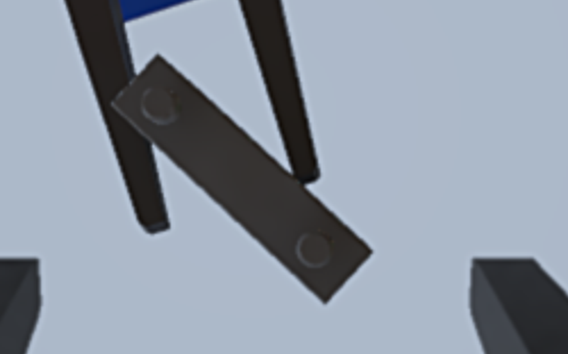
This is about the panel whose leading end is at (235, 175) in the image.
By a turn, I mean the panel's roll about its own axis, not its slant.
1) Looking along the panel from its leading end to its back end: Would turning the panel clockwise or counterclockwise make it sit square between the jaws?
clockwise
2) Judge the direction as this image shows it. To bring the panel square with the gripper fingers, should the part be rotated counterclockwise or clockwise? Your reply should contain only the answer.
clockwise
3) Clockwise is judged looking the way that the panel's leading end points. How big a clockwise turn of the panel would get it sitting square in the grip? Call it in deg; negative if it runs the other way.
-29
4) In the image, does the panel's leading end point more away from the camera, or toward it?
toward
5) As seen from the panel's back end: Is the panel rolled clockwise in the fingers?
yes
